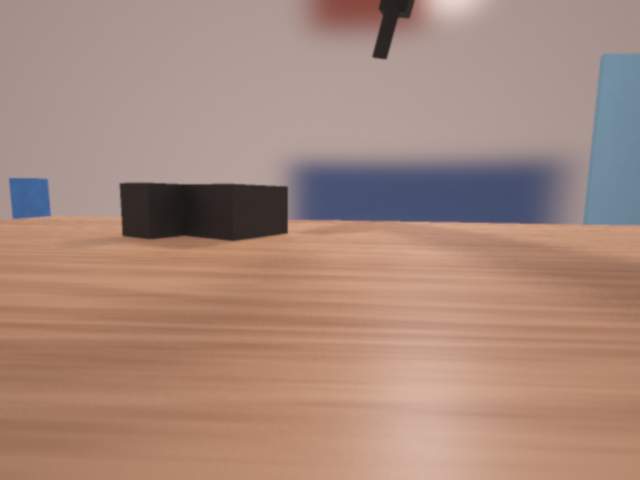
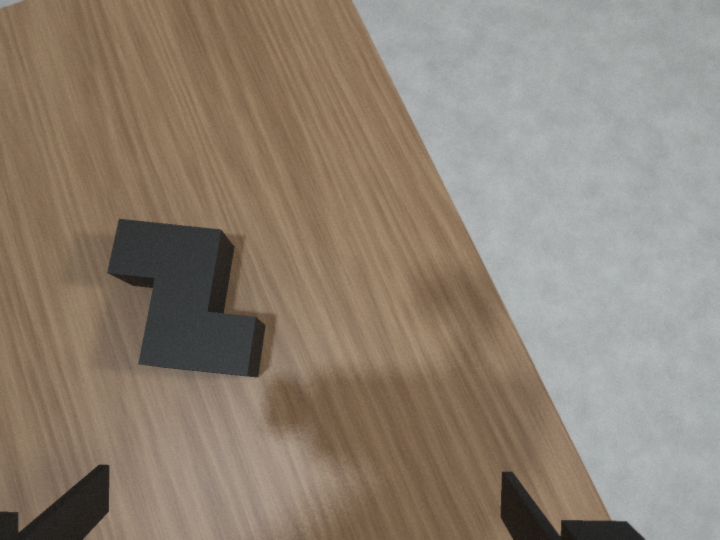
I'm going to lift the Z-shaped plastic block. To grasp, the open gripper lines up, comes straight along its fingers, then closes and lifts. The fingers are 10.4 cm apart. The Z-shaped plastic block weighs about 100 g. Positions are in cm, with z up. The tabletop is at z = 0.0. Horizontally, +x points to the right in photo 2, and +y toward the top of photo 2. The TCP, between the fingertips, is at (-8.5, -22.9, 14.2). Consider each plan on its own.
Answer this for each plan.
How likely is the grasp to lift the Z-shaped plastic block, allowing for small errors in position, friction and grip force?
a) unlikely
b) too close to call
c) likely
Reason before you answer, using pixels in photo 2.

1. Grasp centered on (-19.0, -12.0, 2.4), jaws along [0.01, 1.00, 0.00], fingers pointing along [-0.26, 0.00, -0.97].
Open fingertips: (117, 329) and (139, 139)
Their height above the table: 2.4 cm
Way in: clear.
The fingers overlap it by 1.1 cm from their tips.
Width at the pads: 3.0 cm
Once gripped, the pads press on it about 5° from head-on.
Weight: about 100 g
Center of mass: (190, 300)
The pads can hold that.
Answer: c

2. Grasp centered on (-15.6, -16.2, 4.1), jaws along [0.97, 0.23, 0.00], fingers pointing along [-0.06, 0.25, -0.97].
Open fingertips: (67, 327) and (283, 279)
Their height above the table: 4.1 cm
Way in: clear.
Between the pads: nothing. They close 0.6 cm short of it.
Answer: a

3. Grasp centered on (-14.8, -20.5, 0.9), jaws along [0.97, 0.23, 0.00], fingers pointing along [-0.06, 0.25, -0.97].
Open fingertips: (103, 419) and (303, 372)
Their height above the table: 0.9 cm
Way in: clear.
The fingers overlap it by 1.0 cm from their tips.
They meet a corner or a slope.
That's too steep for friction to hold.
Answer: a
